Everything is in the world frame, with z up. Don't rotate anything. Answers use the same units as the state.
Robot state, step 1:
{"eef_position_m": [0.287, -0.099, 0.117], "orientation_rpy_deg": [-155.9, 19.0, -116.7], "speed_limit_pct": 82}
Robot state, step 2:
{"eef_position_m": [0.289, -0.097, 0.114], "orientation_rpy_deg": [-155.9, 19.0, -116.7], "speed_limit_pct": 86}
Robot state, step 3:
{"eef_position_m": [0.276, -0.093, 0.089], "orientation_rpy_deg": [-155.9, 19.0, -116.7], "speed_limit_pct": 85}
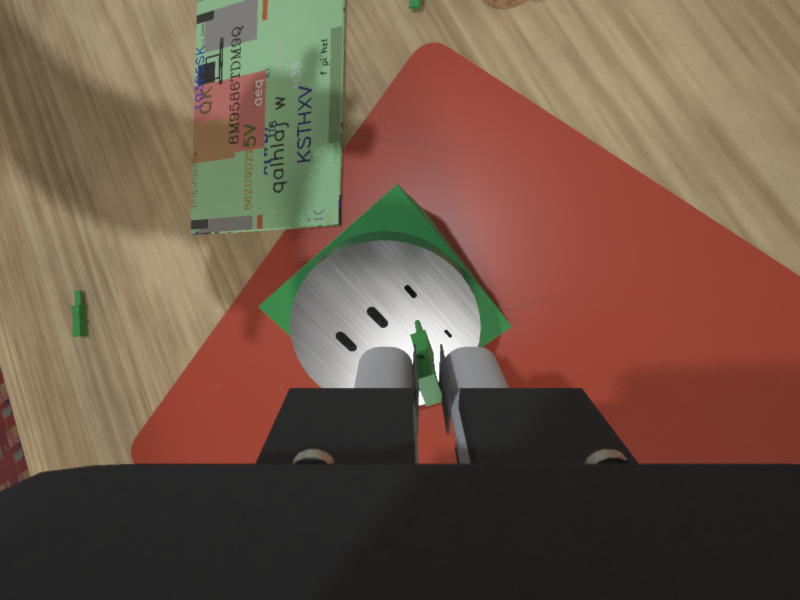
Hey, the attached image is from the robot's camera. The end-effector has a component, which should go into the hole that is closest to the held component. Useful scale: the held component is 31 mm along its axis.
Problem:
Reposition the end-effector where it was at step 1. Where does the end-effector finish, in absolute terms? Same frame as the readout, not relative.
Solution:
[0.287, -0.099, 0.117]
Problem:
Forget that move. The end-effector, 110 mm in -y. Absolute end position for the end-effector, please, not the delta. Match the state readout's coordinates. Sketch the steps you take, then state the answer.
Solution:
Now at [0.276, -0.093, 0.089]
Move by [0.000, -0.110, 0.000]
x: 0.276 + 0.000 = 0.276
y: -0.093 - 0.110 = -0.203
z: 0.089 + 0.000 = 0.089
So: [0.276, -0.203, 0.089]
